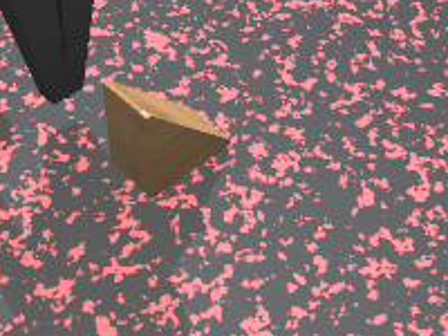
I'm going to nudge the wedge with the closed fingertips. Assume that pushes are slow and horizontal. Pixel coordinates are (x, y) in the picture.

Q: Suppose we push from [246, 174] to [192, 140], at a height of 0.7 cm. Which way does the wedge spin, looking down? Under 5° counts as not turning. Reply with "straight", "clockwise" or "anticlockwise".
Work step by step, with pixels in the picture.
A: In the picture, it goes mostly left.
The center of mass is at [158, 134]. Projected to the push's height, it's at [158, 149].
The push's line passes above the center of mass.
Pushing left, above the center of mass, turns it counterclockwise.
Answer: anticlockwise
